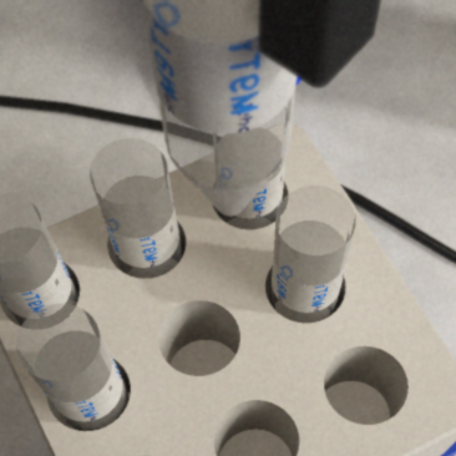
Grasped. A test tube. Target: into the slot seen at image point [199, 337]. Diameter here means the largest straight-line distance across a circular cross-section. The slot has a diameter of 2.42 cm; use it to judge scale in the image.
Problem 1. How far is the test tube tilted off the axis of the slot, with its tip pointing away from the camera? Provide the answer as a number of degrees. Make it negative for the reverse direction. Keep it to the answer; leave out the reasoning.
0
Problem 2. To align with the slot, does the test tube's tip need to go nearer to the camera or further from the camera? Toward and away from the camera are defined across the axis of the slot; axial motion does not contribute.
Further
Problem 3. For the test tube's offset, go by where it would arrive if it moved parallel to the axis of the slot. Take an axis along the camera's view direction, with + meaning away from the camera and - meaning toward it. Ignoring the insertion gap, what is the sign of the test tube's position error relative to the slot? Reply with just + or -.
-
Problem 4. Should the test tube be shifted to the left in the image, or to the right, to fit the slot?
It should be shifted to the left.
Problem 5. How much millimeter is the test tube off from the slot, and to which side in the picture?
10 mm to the right
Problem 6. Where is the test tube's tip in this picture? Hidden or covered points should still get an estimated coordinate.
(230, 204)
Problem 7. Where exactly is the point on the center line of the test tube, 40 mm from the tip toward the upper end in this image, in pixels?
(223, 20)
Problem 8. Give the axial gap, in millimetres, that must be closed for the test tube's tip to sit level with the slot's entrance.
77 mm
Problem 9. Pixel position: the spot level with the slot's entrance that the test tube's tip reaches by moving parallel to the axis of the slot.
(237, 364)
